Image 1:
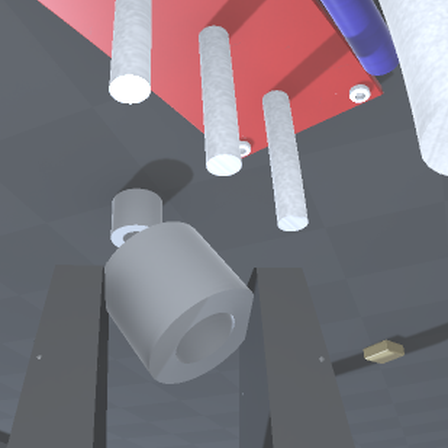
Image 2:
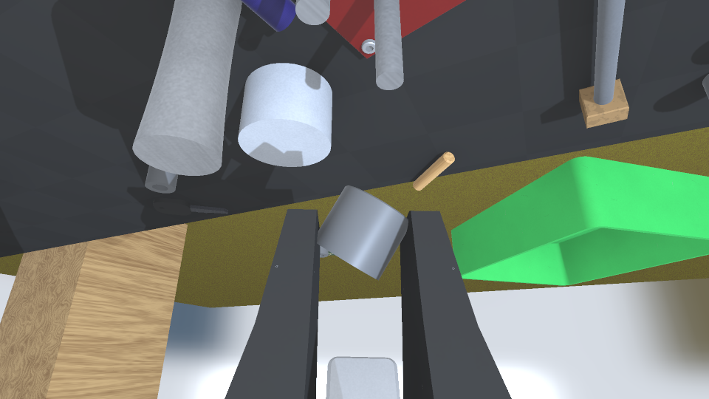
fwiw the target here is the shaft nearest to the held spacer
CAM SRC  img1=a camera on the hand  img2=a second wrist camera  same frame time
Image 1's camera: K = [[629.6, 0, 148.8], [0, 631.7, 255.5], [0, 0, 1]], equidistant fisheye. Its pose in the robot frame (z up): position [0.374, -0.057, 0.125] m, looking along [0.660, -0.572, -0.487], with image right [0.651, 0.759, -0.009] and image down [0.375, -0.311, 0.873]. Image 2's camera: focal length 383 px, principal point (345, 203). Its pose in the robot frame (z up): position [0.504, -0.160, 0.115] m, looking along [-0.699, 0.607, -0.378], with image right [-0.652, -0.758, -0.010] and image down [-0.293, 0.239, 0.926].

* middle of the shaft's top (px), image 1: (129, 89)
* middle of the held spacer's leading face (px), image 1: (150, 268)
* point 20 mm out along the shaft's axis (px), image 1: (126, 179)
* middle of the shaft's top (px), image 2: (389, 81)
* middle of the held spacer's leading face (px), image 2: (378, 204)
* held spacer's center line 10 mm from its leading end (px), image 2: (356, 241)
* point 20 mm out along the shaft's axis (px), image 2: (392, 145)
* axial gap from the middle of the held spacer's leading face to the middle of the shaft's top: 36 mm
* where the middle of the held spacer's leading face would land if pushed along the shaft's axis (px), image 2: (375, 80)
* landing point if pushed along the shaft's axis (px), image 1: (152, 90)
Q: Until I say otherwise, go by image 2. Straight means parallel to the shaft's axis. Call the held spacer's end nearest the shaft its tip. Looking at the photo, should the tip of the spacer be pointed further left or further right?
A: It should be pointed further left.
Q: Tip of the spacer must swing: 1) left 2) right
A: 1
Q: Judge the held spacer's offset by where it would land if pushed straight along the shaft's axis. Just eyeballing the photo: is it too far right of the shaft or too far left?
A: It's too far left.
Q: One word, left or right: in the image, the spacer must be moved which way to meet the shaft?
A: right
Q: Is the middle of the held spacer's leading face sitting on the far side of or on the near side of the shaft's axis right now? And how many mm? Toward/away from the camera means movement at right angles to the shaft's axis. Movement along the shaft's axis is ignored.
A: near side, 1 mm
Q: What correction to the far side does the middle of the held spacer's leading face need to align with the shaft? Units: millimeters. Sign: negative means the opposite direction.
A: 1
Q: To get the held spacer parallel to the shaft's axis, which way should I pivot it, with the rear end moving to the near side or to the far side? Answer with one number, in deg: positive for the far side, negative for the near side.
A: -12
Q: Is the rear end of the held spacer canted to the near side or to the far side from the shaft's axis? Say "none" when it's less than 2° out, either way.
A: far side
